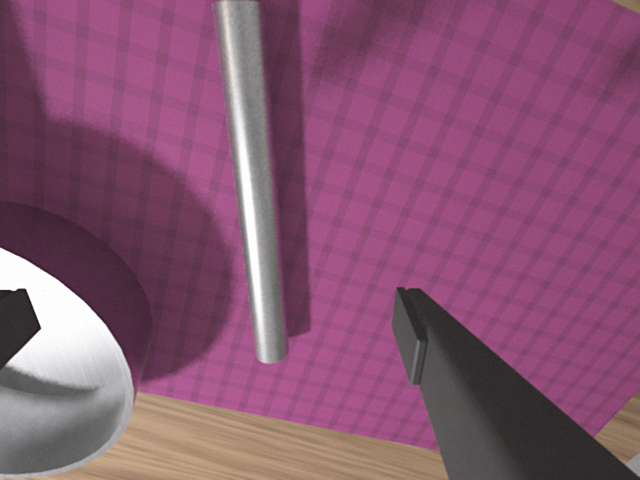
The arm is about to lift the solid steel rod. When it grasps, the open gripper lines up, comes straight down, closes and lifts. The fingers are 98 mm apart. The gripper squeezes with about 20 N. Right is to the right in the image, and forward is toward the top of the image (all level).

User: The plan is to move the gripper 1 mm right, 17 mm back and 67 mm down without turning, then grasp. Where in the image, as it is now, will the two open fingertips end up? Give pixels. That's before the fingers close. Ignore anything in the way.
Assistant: (149, 251) and (361, 251)

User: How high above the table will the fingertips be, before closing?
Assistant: 19 mm

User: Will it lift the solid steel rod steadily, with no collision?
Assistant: No.
